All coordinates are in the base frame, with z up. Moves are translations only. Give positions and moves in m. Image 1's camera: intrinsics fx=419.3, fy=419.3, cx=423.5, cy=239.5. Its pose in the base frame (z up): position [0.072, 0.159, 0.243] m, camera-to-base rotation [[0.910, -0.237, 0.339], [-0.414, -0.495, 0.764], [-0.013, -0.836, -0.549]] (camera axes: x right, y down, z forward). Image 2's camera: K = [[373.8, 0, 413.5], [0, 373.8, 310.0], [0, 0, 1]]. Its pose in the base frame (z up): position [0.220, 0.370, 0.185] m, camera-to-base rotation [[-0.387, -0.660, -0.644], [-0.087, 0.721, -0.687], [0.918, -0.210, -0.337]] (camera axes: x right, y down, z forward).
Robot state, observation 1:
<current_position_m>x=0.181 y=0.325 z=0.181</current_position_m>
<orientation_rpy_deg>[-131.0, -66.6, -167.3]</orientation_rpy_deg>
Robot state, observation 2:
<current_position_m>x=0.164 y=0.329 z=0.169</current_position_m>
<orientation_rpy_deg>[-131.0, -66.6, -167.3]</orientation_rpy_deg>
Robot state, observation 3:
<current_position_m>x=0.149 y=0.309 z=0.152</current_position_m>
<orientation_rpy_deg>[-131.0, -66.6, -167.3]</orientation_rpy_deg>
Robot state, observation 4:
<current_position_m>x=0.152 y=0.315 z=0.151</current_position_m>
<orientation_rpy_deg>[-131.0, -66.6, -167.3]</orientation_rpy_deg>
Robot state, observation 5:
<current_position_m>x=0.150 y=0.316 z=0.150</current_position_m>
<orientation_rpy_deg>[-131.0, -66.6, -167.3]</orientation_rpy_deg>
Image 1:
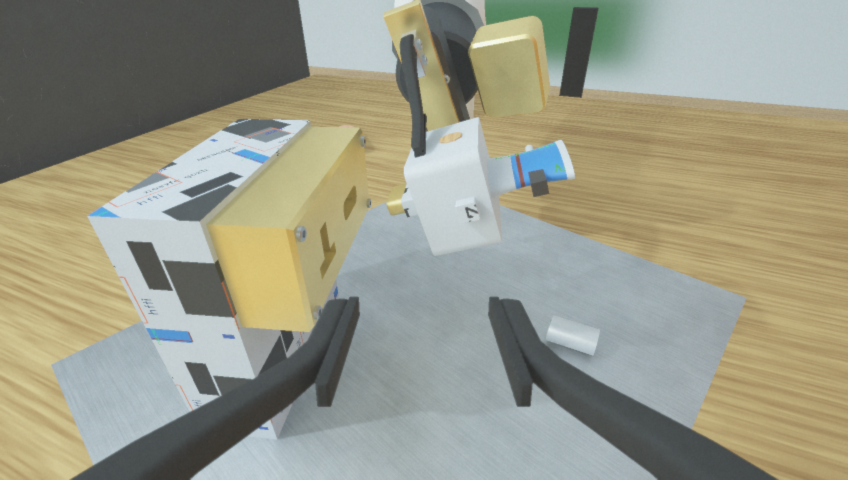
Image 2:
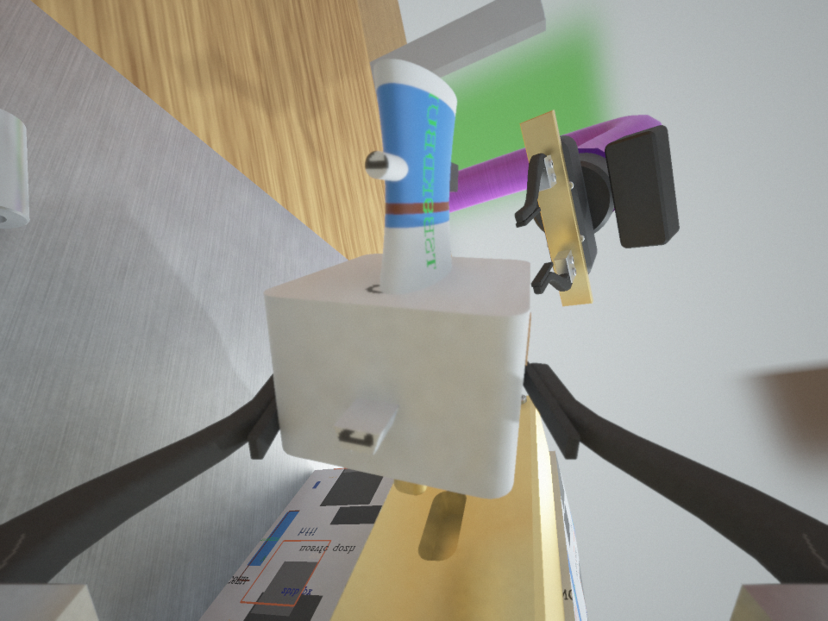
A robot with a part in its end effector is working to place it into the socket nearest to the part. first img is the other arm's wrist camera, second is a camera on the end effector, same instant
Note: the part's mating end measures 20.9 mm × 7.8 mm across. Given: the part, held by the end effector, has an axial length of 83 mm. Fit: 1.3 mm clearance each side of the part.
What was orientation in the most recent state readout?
[-131.0, -66.6, -167.3]
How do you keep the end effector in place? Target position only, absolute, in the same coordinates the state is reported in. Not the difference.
x=0.150 y=0.316 z=0.150
